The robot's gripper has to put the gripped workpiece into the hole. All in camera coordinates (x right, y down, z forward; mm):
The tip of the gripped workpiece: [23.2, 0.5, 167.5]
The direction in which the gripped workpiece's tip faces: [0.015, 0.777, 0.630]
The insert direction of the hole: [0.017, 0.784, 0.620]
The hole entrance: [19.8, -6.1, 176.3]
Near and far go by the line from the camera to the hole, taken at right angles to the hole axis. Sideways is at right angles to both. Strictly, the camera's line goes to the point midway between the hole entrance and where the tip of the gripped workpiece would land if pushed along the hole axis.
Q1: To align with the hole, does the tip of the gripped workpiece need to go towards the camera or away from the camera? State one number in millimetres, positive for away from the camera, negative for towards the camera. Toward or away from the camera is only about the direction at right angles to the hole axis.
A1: 10
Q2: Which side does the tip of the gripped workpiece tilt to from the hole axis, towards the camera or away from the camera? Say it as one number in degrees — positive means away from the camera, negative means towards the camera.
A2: 1
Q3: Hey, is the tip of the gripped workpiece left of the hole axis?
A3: No
